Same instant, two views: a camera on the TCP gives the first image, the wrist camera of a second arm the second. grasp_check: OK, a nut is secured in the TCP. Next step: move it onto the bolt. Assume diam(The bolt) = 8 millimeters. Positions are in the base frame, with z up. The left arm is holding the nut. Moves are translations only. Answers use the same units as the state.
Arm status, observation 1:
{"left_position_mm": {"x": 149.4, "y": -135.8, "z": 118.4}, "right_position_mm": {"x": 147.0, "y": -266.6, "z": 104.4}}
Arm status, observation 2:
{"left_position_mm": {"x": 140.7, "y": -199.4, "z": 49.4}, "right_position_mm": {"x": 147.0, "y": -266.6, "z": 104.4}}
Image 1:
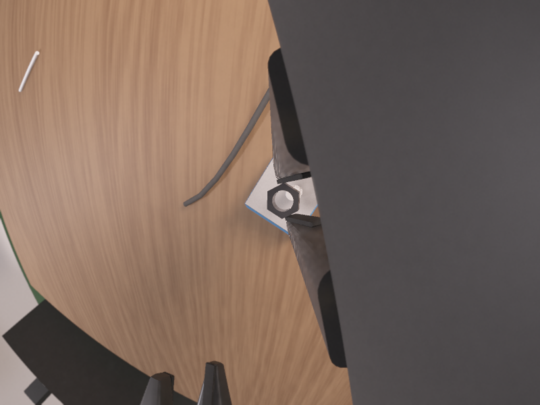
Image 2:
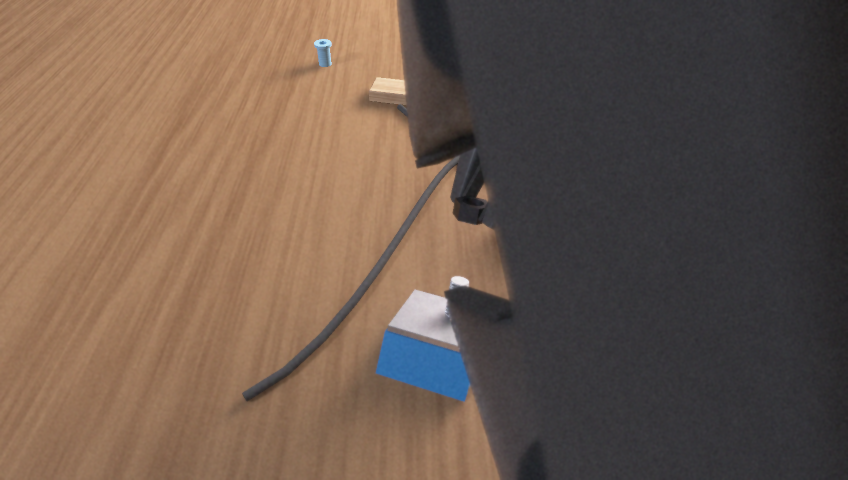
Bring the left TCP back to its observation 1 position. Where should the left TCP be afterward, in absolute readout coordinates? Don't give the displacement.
{"x": 149.4, "y": -135.8, "z": 118.4}
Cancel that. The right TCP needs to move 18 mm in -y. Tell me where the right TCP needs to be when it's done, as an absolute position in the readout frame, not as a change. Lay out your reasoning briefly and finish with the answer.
Now at {"x": 147.0, "y": -266.6, "z": 104.4}
Move by {"x": 0.0, "y": -18.0, "z": 0.0}
x: 147.0 + 0.0 = 147.0
y: -266.6 - 18.0 = -284.6
z: 104.4 + 0.0 = 104.4
=> {"x": 147.0, "y": -284.6, "z": 104.4}
